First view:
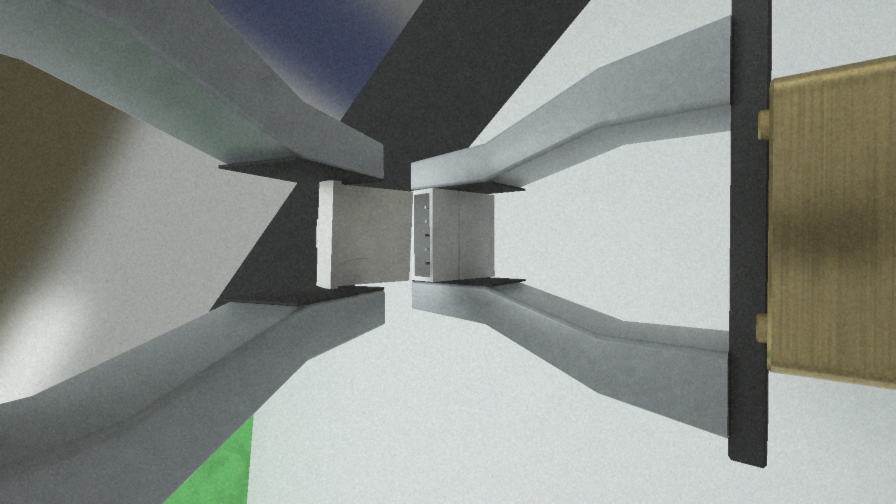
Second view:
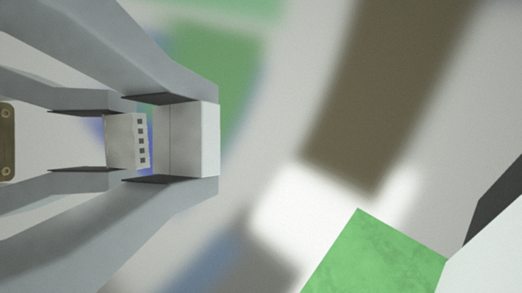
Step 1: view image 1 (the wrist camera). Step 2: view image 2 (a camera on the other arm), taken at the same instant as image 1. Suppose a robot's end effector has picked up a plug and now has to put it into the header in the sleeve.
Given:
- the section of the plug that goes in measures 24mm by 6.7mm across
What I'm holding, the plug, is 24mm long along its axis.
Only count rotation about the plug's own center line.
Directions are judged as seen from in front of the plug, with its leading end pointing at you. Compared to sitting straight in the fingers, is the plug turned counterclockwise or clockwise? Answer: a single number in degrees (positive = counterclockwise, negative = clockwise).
5

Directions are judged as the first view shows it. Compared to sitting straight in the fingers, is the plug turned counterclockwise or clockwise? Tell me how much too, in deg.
clockwise, 5°

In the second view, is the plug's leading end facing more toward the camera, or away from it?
toward
